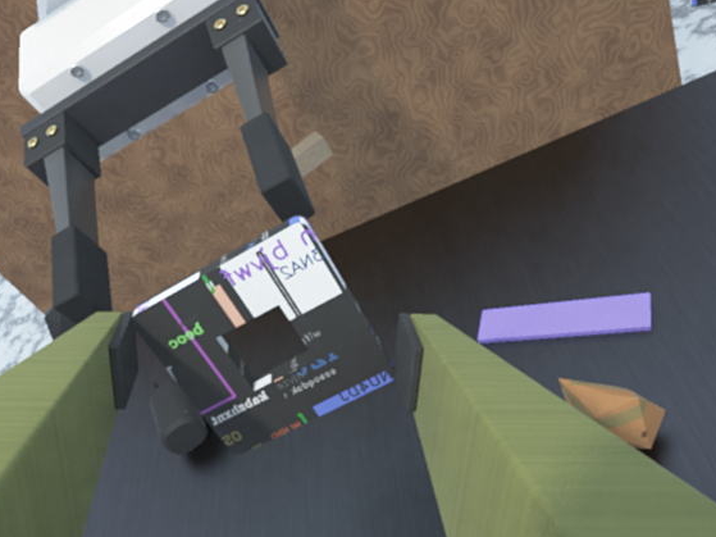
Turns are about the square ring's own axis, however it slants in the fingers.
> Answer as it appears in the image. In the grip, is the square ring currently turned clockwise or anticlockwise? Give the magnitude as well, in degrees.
31 deg anticlockwise
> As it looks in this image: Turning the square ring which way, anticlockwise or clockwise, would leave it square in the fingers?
Clockwise
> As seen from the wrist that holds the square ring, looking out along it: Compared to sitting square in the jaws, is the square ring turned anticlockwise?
Yes
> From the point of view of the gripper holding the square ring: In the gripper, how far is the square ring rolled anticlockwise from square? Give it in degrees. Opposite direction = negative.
31
